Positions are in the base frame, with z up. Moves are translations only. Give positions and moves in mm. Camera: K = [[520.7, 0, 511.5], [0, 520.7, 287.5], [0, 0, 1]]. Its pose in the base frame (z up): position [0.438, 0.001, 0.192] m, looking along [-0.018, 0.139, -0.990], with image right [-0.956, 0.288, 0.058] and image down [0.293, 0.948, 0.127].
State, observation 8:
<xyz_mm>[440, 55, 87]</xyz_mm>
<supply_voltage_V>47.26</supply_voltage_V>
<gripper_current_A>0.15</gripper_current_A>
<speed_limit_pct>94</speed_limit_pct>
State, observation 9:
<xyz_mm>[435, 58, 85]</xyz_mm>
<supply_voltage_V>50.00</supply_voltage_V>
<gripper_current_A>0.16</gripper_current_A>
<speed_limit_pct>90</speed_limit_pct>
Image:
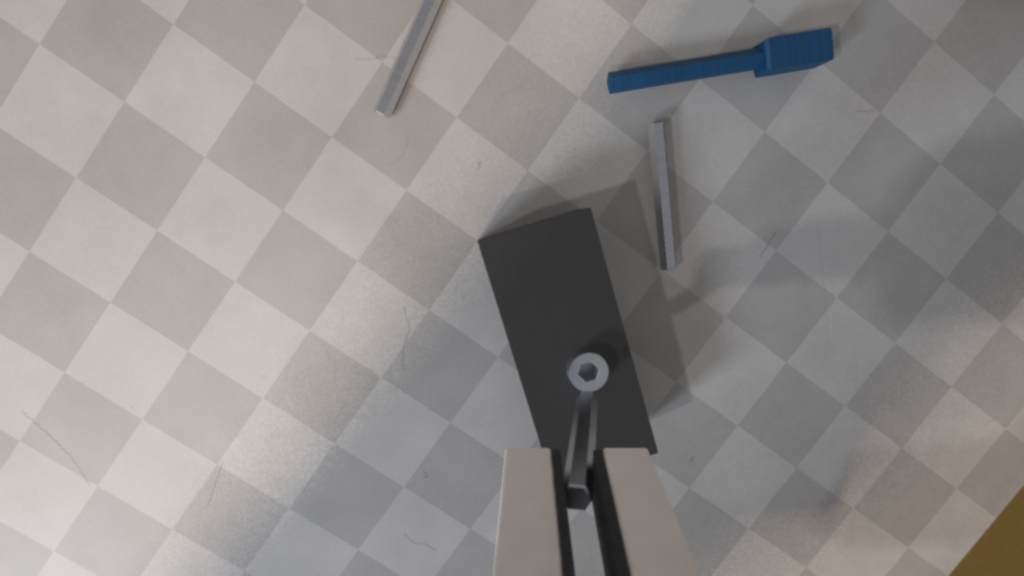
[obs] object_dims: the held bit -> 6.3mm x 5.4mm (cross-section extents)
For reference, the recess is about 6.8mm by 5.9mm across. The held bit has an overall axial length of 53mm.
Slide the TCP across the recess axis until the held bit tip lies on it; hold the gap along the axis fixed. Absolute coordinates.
[430, 56, 85]

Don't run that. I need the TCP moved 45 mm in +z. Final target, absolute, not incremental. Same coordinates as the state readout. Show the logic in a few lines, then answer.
Now at [435, 58, 85]
Move by [0, 0, 45]
x: 435 + 0 = 435
y: 58 + 0 = 58
z: 85 + 45 = 130
So: [435, 58, 130]

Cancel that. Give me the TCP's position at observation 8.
[440, 55, 87]
